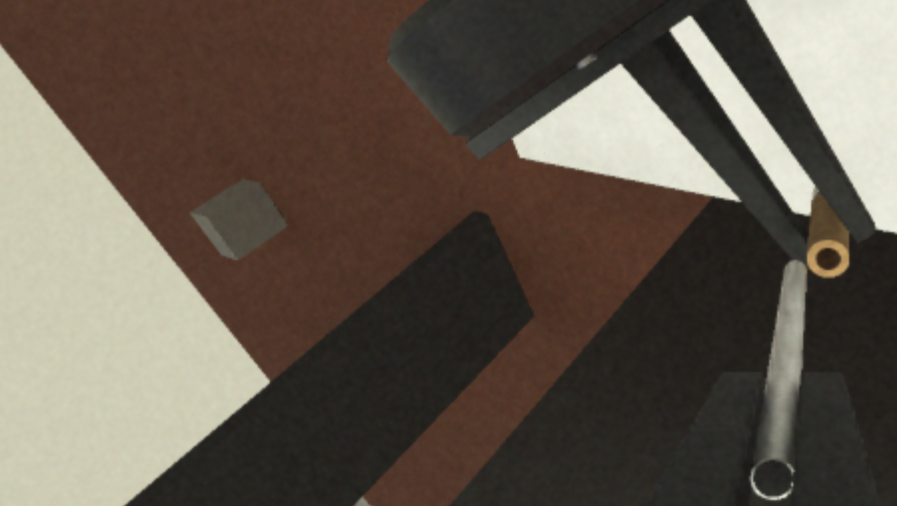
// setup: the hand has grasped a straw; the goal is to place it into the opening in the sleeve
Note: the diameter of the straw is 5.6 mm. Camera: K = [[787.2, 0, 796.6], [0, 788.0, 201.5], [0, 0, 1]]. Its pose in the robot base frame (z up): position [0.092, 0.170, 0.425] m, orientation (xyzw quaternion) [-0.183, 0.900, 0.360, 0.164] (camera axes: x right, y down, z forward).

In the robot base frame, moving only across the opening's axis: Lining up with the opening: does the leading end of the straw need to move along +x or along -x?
-x
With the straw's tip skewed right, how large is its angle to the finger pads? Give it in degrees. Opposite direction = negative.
0.0
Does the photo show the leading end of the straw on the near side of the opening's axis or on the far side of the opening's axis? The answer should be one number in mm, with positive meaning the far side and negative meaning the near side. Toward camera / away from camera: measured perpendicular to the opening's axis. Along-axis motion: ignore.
-2.1
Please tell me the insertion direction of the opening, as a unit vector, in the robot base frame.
[0.29, 0.34, -0.89]
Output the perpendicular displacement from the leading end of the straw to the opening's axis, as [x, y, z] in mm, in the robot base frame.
[-8.0, 0.4, -2.5]
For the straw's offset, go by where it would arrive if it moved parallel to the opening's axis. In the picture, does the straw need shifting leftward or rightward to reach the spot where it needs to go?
It needs shifting rightward.
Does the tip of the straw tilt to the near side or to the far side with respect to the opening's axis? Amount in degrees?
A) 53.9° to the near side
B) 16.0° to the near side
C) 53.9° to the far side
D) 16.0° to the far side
D
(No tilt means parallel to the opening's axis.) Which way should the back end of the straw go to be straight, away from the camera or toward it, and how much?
Away from the camera, 16.0 degrees.
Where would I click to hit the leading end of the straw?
(795, 271)
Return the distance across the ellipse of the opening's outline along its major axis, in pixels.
25 px
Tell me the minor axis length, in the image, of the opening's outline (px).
22 px
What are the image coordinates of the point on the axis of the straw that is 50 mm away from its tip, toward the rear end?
(788, 338)
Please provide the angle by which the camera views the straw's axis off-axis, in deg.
14.5°
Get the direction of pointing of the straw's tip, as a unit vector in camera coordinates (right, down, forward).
[0.02, -0.16, 0.99]
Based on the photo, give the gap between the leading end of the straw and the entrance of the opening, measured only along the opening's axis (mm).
10.9 mm
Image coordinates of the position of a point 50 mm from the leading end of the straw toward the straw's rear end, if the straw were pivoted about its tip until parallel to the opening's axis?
(781, 404)
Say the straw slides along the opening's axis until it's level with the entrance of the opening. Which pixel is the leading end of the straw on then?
(797, 249)
